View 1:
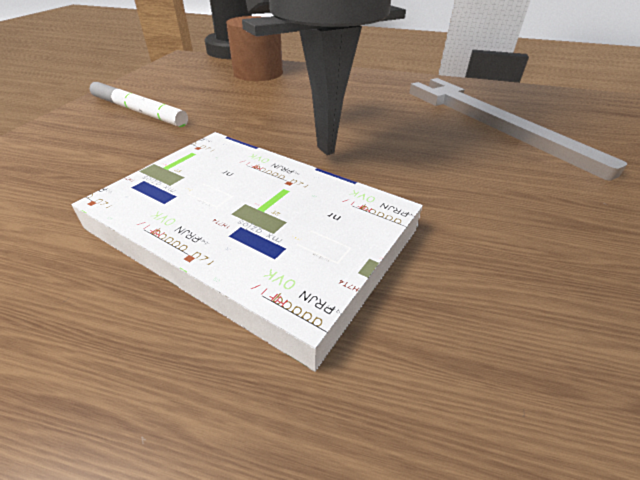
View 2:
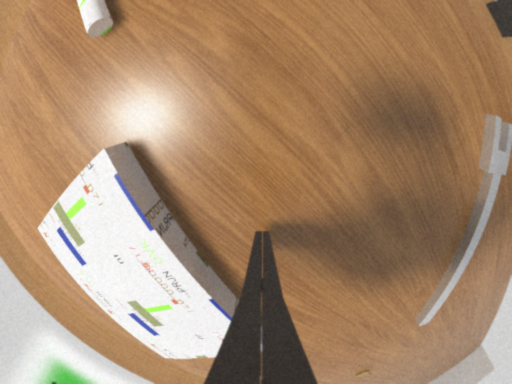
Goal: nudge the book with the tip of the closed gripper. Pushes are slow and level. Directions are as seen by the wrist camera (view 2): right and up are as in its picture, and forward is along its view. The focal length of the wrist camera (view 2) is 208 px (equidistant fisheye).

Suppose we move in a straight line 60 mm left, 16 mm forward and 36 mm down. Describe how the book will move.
It slides along with almost no turn.

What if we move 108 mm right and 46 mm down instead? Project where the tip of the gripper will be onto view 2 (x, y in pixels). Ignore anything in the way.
(409, 292)

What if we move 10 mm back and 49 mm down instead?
(261, 327)
